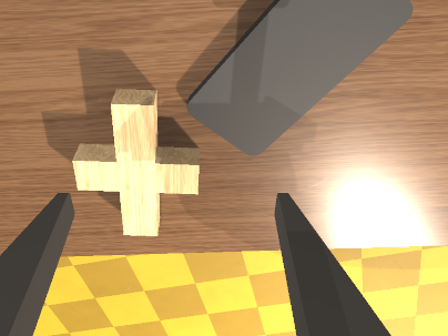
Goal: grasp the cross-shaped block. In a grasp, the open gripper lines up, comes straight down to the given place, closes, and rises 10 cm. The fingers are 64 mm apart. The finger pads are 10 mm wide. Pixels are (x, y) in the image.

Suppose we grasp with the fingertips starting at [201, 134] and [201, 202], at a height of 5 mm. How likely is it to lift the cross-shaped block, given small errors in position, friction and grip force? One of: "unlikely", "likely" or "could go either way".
could go either way
